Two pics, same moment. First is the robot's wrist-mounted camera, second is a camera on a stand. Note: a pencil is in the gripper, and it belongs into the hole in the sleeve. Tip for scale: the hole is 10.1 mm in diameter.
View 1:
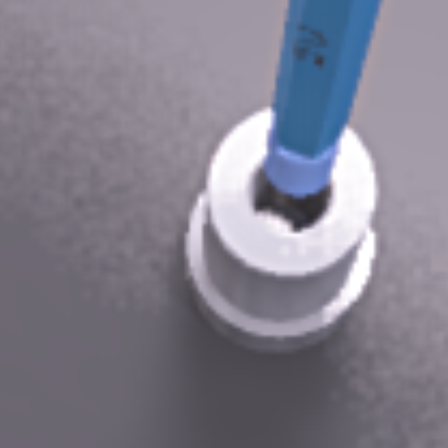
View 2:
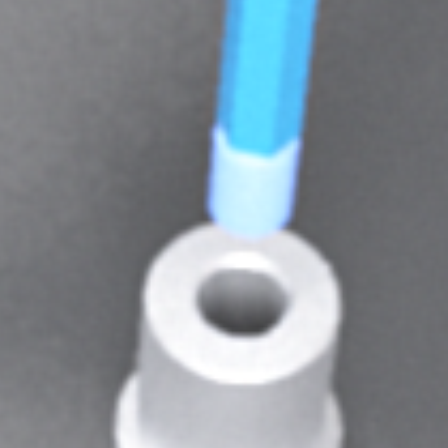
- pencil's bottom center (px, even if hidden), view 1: [299, 161]
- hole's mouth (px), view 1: [291, 191]
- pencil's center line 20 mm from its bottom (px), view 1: [312, 103]
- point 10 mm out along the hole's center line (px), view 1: [296, 166]
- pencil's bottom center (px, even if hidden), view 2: [249, 209]
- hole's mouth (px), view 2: [242, 297]
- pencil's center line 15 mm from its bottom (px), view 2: [259, 120]
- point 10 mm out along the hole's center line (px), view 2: [248, 242]
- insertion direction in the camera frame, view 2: [0.01, 0.61, 0.80]
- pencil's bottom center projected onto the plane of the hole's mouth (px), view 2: [241, 291]
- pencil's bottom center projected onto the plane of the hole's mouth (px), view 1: [291, 197]
